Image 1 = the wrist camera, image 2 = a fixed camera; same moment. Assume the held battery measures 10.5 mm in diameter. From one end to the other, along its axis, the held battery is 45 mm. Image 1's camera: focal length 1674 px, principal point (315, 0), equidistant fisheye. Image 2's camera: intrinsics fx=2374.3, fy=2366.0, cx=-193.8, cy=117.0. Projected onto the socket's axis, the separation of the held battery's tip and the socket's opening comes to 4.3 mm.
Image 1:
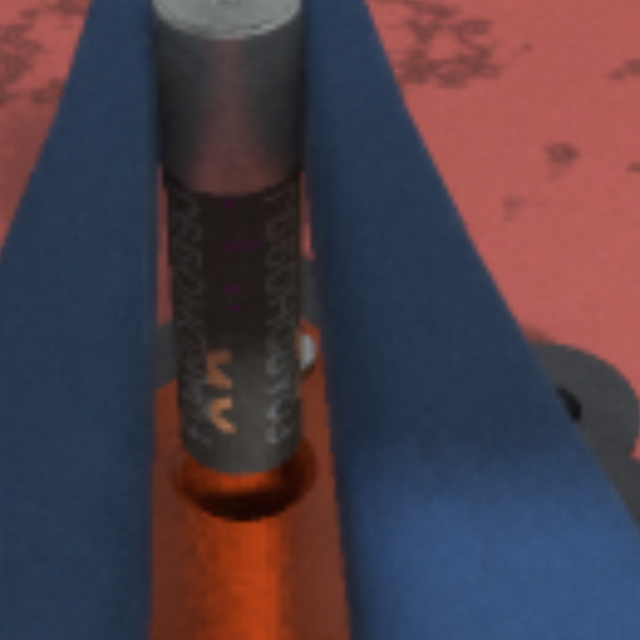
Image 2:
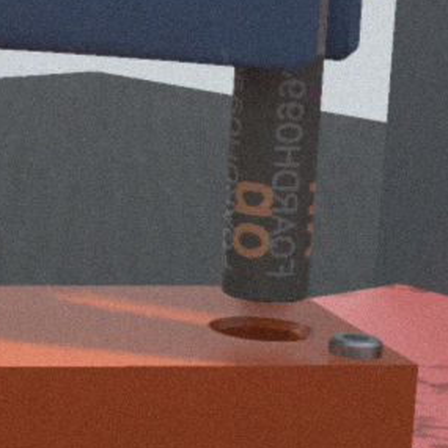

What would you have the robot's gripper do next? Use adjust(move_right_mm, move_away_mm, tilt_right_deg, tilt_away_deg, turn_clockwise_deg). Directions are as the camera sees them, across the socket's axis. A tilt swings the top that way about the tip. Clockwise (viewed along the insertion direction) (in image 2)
adjust(0.0, 0.0, 0, 0, 0)
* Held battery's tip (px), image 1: (241, 433)
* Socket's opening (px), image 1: (243, 466)
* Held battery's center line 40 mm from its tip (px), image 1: (228, 41)
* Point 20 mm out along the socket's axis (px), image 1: (236, 296)
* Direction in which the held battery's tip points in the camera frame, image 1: [0.00, 0.86, 0.52]
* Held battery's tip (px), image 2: (264, 294)
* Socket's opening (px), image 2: (262, 328)
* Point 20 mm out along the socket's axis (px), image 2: (273, 167)
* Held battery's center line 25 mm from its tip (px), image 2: (277, 92)
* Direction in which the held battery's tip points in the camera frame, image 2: [-0.04, 0.99, 0.15]
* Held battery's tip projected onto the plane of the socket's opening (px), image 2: (261, 328)
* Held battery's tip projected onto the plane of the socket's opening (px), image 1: (243, 467)
